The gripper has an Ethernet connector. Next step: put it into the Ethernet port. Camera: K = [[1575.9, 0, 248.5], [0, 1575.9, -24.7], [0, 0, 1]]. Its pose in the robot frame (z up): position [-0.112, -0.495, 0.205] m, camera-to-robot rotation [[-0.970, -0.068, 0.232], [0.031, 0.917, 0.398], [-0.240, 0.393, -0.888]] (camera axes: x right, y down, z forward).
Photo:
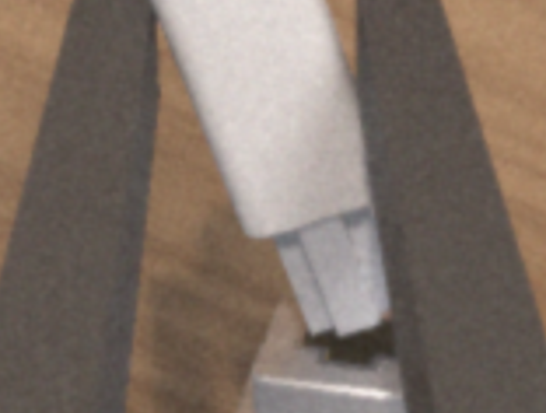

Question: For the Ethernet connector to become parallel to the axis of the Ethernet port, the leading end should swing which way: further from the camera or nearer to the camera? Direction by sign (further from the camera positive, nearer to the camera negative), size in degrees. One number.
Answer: 4
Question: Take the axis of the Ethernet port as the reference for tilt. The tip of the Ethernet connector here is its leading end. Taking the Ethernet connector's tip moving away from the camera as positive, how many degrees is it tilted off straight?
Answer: -4°
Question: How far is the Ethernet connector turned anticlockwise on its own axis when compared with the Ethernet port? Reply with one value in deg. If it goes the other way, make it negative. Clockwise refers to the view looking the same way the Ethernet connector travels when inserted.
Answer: 14
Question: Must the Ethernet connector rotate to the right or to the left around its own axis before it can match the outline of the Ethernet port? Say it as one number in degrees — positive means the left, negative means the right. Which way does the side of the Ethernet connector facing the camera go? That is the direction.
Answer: 14
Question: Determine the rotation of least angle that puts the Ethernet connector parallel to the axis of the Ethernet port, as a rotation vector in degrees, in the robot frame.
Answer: [0, 0, -19]
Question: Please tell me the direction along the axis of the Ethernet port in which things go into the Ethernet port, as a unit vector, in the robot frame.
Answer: [0.00, 1.00, 0.00]
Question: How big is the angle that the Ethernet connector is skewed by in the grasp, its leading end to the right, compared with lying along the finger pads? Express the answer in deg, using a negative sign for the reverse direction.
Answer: 19
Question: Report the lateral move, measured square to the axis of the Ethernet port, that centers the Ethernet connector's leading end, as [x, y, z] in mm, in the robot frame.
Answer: [0.0, 0.0, 0.9]
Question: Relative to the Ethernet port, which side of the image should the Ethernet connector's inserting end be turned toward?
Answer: Left
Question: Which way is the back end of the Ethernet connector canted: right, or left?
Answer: It's canted left.
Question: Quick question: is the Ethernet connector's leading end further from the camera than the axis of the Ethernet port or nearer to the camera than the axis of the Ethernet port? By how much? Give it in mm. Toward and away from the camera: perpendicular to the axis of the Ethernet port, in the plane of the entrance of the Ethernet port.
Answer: further, 1 mm
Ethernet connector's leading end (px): (358, 305)
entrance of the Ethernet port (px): (356, 334)
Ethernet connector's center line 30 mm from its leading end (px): (272, 84)
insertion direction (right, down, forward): [0.03, 0.92, 0.40]
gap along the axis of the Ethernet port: 3 mm
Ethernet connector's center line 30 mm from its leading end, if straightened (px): (357, 79)
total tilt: 19 deg
